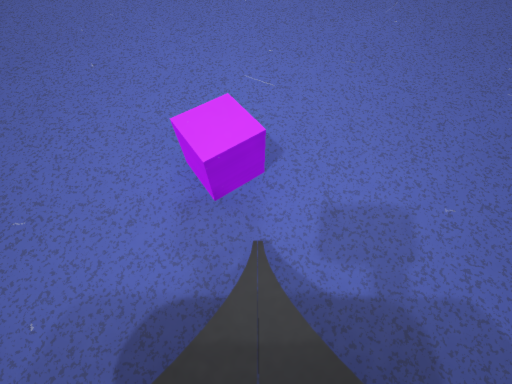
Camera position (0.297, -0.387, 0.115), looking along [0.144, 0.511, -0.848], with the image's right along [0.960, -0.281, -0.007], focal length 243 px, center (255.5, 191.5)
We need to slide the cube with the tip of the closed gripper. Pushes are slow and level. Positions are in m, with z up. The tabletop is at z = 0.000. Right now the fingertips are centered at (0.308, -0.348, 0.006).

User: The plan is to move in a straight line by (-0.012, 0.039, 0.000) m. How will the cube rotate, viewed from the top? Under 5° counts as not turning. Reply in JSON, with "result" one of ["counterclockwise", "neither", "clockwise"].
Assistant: {"result": "clockwise"}

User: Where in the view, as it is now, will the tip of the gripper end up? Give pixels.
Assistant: (216, 182)

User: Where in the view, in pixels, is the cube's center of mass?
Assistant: (221, 147)

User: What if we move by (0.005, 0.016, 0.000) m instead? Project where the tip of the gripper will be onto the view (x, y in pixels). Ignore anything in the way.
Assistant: (259, 211)

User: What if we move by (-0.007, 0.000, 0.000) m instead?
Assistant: (243, 247)
